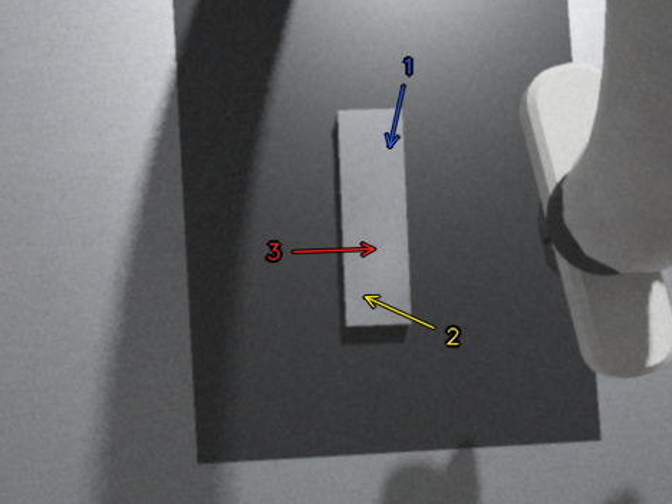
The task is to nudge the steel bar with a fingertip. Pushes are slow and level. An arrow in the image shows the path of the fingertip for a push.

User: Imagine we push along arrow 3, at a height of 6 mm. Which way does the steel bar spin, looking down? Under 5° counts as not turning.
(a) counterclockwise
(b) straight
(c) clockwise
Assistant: a
